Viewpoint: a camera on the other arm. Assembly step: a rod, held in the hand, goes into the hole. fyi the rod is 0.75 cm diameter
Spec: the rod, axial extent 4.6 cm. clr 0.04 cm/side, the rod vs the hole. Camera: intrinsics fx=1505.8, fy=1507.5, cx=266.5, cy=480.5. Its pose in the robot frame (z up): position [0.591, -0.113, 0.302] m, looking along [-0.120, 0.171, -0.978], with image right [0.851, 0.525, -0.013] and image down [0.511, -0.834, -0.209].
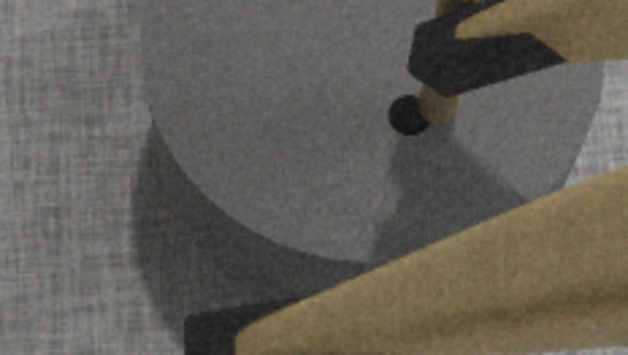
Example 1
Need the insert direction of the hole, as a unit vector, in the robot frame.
[0.00, 0.00, -1.00]
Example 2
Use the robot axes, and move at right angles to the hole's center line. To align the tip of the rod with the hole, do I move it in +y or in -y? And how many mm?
-y, 4 mm
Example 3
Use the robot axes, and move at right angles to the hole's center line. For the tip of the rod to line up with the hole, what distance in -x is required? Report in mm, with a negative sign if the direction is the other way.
4
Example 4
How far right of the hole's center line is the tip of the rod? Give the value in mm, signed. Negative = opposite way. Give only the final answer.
5
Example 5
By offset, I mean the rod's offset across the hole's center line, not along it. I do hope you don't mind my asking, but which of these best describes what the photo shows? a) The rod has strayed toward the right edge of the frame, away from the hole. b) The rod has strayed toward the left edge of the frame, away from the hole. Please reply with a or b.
a
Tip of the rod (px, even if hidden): (437, 107)
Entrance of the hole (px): (409, 115)
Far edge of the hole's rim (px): (413, 95)
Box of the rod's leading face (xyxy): [421, 92, 454, 122]
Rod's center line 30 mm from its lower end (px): (455, 27)
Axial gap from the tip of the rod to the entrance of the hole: 1 mm
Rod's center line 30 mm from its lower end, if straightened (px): (455, 27)
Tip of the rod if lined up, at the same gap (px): (410, 112)
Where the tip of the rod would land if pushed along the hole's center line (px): (437, 110)
